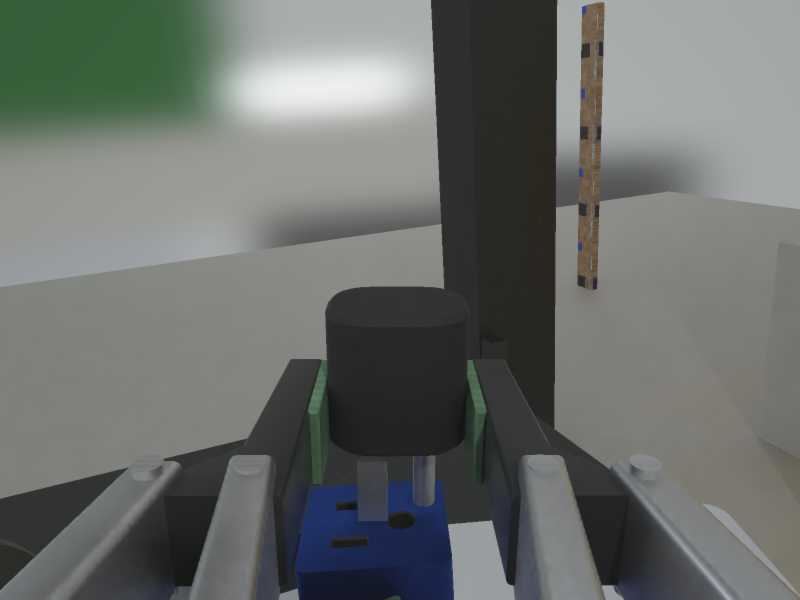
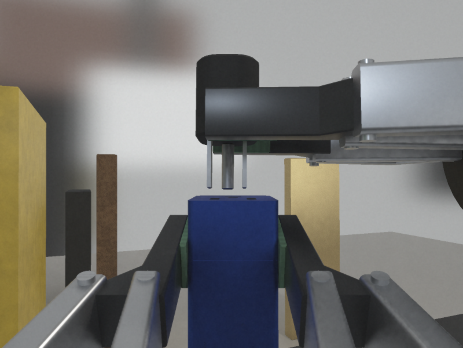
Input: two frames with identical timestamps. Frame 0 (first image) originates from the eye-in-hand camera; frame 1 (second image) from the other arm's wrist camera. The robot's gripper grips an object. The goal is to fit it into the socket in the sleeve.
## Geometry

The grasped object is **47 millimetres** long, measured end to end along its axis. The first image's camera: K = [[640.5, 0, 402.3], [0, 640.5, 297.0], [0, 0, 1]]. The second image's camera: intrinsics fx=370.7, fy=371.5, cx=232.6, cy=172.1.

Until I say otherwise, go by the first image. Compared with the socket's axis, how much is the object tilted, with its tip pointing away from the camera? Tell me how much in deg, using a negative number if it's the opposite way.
1
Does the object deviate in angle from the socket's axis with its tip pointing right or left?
left
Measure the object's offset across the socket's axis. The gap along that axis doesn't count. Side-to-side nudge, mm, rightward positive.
-5.3 mm
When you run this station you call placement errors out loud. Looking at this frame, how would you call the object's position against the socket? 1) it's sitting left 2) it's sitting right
2
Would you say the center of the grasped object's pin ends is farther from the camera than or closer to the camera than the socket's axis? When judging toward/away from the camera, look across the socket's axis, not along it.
farther
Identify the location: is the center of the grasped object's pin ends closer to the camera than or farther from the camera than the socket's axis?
farther
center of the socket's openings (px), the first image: (374, 521)
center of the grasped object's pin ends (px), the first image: (397, 502)
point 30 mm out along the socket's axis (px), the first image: (363, 398)
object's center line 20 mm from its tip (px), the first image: (397, 421)
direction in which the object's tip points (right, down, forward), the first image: [0.00, 0.95, 0.30]
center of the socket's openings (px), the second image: (233, 197)
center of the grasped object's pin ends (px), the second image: (227, 188)
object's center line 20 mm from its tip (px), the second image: (227, 136)
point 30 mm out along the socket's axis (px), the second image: (233, 114)
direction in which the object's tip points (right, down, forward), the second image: [-0.01, 1.00, -0.08]
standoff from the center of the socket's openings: 3.0 mm
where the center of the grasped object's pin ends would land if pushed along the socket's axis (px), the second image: (227, 197)
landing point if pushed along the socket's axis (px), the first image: (398, 513)
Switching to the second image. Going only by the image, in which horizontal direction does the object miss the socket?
Leftward
